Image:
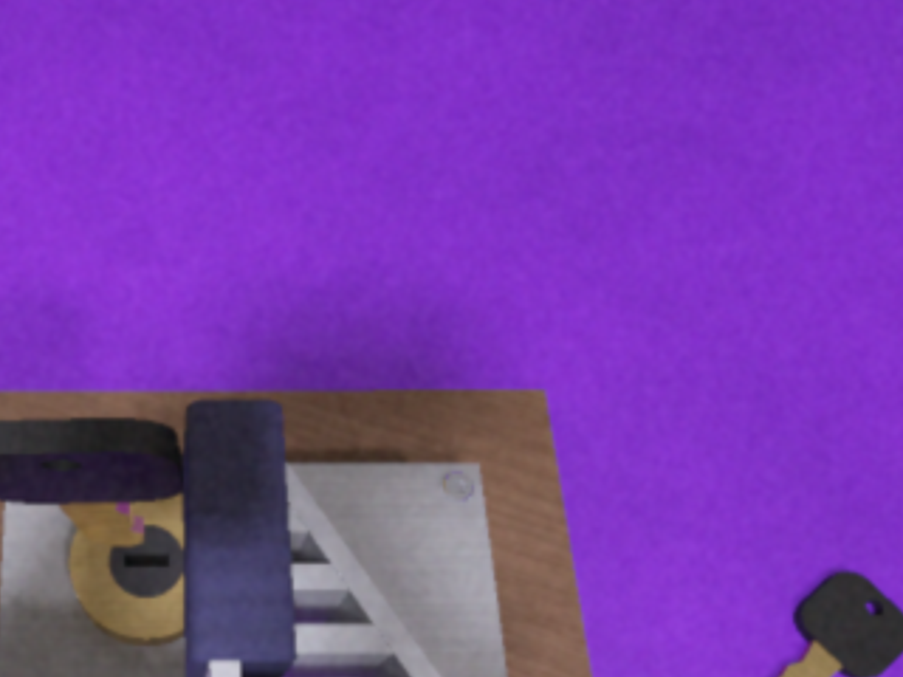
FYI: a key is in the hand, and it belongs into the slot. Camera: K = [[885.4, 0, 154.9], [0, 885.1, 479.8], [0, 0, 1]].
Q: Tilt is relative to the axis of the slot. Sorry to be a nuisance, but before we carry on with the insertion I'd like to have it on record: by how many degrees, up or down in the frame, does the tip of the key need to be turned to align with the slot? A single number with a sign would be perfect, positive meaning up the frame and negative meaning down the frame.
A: -6°

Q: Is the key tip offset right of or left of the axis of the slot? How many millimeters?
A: 3 mm left

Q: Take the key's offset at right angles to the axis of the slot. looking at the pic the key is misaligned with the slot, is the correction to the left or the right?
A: to the right

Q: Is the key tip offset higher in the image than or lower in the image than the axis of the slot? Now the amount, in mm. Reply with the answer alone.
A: 5 mm lower

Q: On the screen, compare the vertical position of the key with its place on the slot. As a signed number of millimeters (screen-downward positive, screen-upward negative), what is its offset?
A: +5 mm

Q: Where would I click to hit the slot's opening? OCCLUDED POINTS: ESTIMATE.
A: (146,560)

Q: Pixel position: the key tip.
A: (122,538)

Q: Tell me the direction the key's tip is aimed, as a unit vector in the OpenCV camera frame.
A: [0.08, 0.23, 0.97]

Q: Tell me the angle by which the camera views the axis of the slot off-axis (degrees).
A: 14

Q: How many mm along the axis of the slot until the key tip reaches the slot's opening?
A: Can't tell exactly when looking along the axis: about 24 to 42 mm. A side view would help.

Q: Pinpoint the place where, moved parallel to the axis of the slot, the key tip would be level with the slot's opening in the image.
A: (129,588)

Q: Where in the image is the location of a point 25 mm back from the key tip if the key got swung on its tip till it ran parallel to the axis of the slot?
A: (115,485)

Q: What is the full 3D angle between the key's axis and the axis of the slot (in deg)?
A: 7
